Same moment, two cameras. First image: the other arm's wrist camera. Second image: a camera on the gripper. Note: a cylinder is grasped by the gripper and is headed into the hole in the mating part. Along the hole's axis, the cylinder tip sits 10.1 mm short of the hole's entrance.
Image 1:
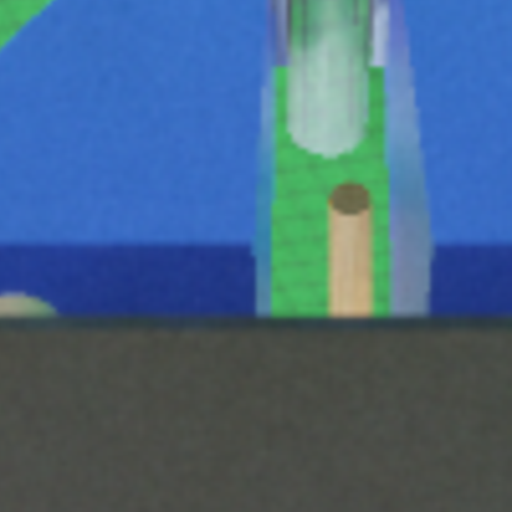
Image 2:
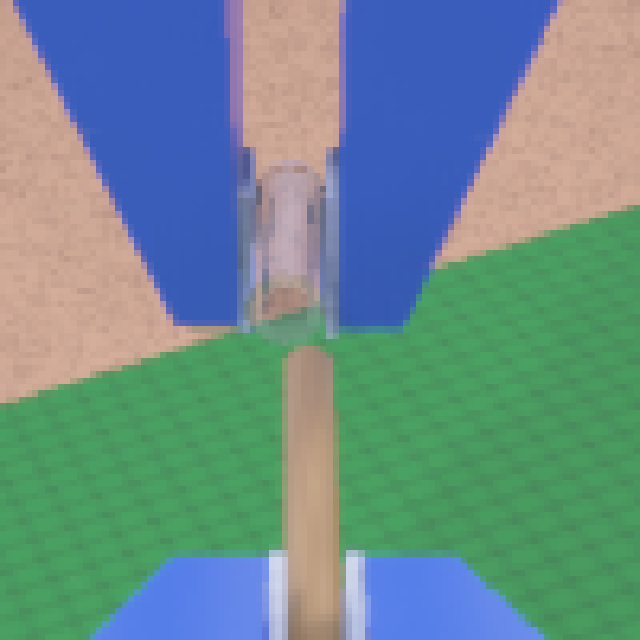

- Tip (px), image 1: [350, 198]
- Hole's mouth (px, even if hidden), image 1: [328, 126]
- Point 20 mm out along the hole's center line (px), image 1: [326, 267]
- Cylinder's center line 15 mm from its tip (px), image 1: [351, 295]
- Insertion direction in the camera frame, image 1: [0.00, -0.78, -0.63]
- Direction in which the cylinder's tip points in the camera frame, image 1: [-0.02, -0.76, -0.65]
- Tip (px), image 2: [308, 366]
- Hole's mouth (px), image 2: [285, 308]
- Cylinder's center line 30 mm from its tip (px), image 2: [313, 571]
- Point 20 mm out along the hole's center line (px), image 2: [280, 422]
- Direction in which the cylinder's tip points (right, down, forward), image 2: [-0.04, -0.62, 0.78]
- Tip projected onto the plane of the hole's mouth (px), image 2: [310, 312]
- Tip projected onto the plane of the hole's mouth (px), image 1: [352, 124]
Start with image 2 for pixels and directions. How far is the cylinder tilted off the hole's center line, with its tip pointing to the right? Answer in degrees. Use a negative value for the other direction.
-1.4
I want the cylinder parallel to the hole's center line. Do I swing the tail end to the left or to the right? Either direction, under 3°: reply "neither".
neither
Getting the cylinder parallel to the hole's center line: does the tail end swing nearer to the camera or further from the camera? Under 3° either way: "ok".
ok
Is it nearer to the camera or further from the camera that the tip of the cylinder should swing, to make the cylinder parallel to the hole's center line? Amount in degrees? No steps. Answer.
Further, 1.2°
